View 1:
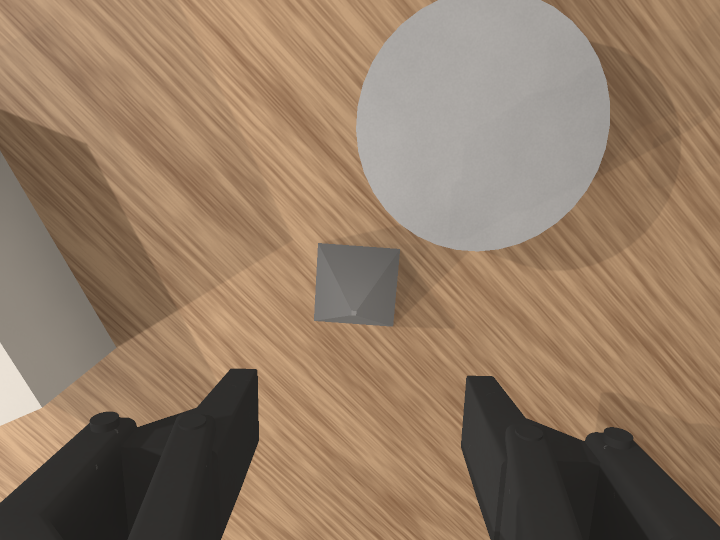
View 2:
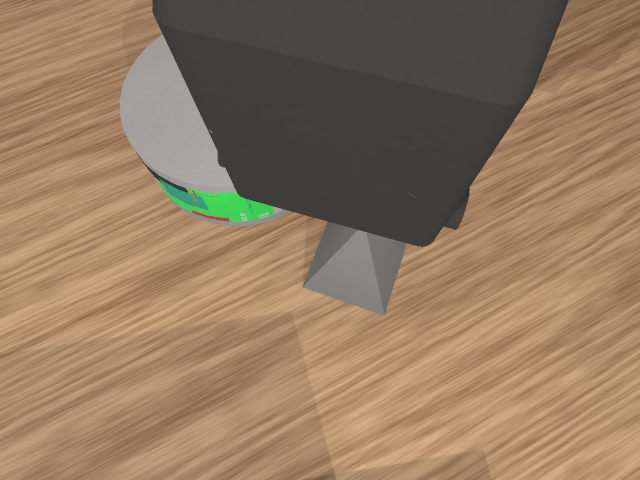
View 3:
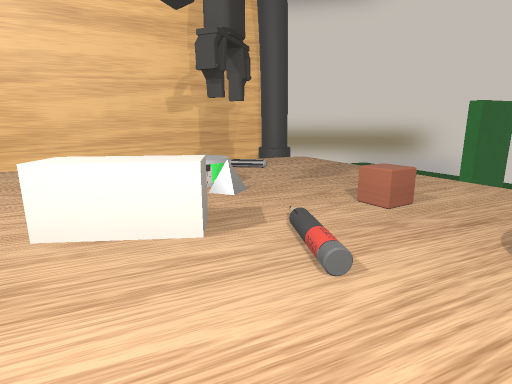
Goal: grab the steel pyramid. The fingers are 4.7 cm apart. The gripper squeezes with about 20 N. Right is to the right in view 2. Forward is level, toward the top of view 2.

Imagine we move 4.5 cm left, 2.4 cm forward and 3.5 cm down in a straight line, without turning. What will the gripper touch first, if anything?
Nothing
